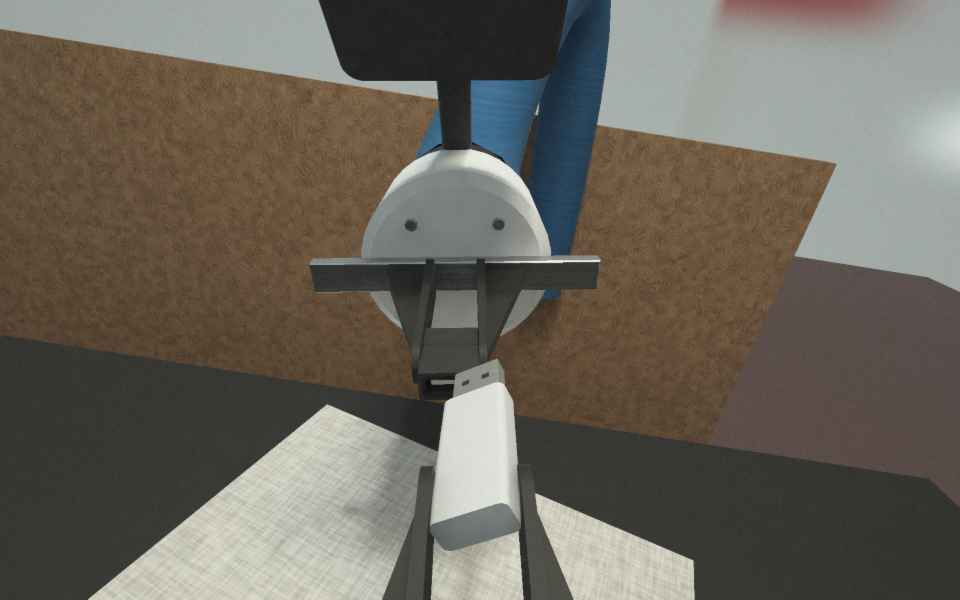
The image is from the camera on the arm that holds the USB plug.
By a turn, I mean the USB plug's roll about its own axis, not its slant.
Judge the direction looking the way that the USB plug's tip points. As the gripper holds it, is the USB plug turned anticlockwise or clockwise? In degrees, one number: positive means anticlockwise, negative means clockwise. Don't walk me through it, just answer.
25
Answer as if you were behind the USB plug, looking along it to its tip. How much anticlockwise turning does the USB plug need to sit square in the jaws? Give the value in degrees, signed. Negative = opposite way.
-25
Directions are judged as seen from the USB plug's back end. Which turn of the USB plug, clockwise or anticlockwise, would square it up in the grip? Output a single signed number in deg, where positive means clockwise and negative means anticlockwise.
25
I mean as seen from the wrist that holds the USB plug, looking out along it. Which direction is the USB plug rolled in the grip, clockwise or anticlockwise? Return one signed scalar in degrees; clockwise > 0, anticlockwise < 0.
-25
